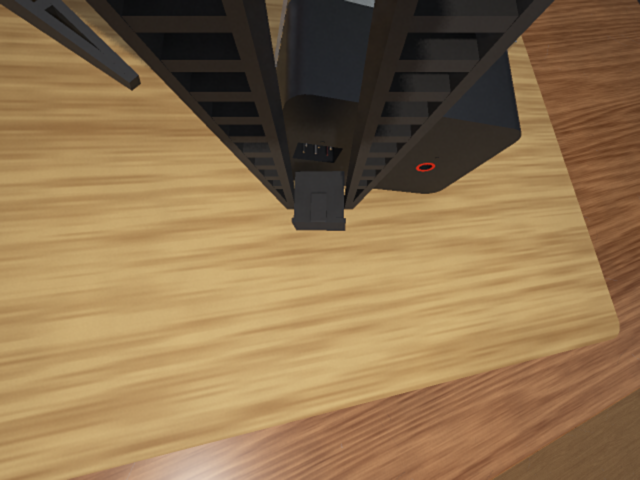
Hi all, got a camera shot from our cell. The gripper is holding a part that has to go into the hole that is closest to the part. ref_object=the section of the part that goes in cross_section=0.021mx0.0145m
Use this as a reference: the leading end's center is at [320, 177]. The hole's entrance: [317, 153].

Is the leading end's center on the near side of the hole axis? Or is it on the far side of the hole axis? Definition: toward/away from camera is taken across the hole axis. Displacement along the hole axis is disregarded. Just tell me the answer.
near side

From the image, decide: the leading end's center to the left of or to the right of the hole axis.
right

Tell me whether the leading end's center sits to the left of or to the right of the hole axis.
right

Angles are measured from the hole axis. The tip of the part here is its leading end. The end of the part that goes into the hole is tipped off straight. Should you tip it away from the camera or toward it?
away

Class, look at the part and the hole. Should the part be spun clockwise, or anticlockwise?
clockwise

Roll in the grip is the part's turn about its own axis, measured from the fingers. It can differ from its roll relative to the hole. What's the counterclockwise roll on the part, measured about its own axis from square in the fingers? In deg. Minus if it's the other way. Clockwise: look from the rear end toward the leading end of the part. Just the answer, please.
+4
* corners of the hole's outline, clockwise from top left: [297, 142], [343, 148], [334, 163], [292, 158]
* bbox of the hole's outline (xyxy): [292, 142, 343, 163]
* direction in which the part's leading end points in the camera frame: [0.02, -0.98, 0.20]
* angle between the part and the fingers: 93°
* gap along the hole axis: 16.4 mm
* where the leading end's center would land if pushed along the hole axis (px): [320, 144]
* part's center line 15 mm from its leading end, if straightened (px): [320, 209]
